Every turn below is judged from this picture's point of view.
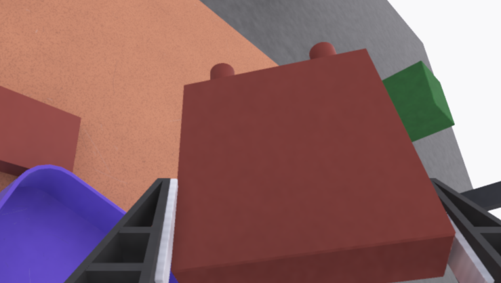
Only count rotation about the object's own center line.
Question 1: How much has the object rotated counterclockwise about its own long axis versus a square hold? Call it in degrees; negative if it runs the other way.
13.4
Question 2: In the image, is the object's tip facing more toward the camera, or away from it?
away
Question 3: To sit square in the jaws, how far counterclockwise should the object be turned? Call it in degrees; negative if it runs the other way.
-13.4
